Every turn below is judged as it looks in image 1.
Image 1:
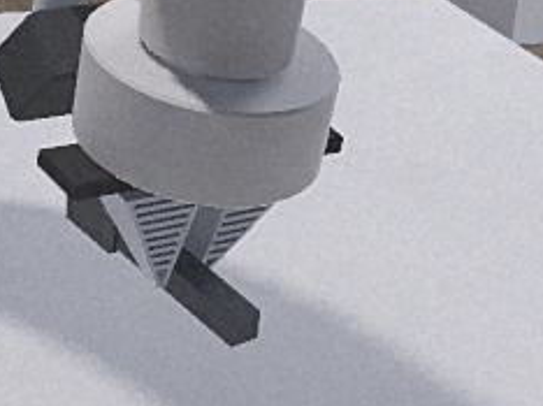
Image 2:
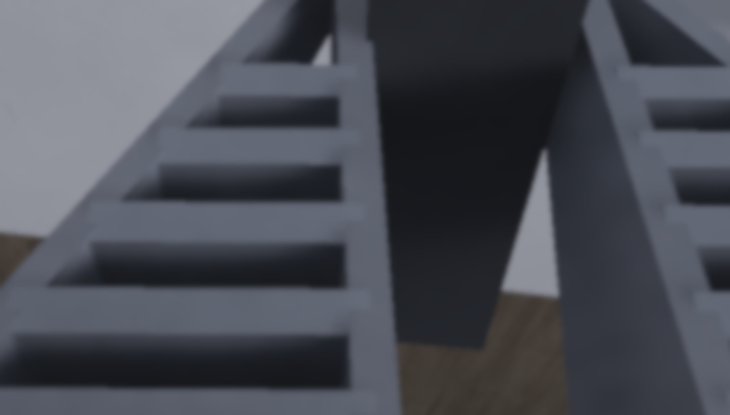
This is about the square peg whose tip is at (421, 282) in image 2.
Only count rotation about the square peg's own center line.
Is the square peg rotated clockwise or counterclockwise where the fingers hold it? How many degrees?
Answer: counterclockwise, 5°
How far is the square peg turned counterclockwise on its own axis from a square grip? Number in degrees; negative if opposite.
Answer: 5
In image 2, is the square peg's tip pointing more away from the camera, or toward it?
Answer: away
